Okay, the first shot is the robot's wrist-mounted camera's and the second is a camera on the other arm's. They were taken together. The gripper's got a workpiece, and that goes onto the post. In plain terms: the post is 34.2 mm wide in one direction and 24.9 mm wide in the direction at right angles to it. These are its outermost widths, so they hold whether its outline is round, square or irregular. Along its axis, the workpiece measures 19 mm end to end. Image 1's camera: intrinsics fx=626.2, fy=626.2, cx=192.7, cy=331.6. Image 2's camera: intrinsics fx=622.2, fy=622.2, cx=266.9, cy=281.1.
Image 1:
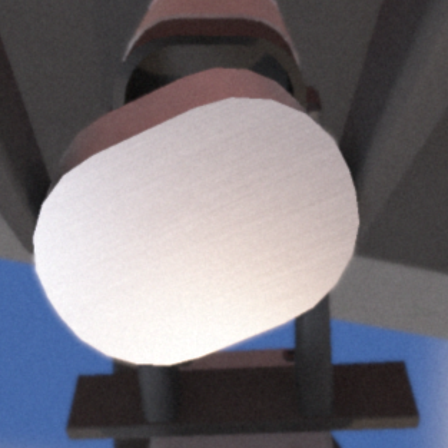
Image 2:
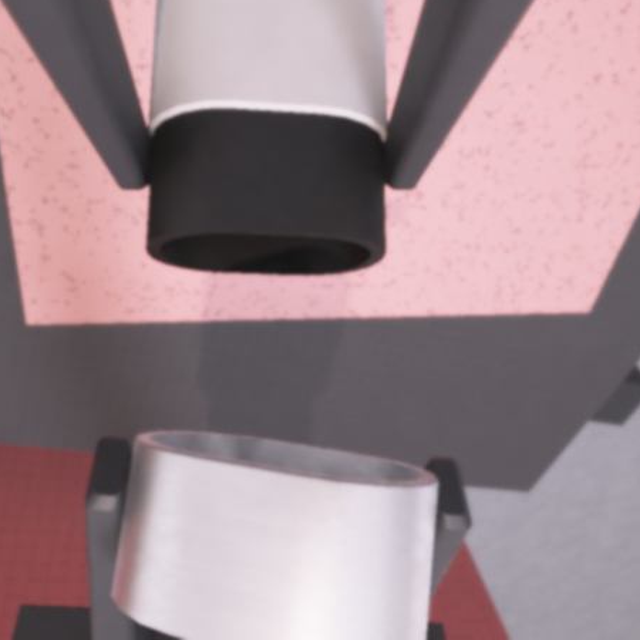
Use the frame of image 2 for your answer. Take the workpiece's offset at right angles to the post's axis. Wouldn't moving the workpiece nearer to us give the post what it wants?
No

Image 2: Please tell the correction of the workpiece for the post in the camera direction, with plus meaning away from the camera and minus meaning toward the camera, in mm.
+3 mm

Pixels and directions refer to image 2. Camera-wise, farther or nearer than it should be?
Nearer

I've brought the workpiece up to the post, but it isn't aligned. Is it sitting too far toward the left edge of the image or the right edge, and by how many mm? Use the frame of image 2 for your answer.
The right edge, 3 mm

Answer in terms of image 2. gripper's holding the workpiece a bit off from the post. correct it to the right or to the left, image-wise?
to the left

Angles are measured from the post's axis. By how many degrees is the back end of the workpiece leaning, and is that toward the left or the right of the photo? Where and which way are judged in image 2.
6°, toward the left.

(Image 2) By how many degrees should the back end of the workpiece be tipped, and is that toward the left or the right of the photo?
6°, toward the right.

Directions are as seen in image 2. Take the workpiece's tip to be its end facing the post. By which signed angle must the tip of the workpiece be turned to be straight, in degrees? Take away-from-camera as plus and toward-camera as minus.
+3°

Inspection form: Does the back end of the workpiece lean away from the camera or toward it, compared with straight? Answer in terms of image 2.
The back end leans 3° away from the camera.
